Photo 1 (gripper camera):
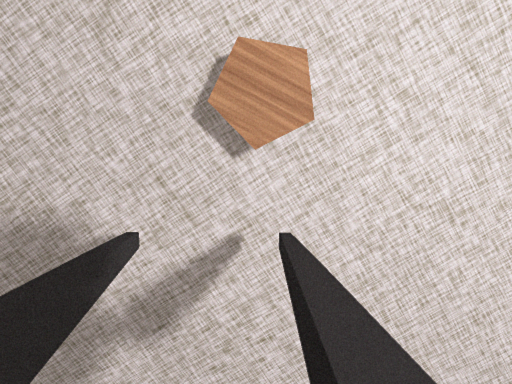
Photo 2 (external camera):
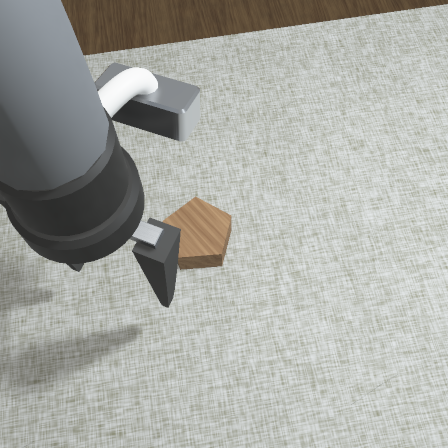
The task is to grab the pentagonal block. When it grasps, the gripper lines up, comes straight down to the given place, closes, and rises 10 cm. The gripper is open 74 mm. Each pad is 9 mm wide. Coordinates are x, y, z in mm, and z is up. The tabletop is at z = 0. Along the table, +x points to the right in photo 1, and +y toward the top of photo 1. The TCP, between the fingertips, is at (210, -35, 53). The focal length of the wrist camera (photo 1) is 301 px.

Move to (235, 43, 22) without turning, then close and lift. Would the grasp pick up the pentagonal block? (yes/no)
yes

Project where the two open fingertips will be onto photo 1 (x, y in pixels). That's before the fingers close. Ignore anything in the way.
(192, 93) and (318, 95)

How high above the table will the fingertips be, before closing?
22 mm
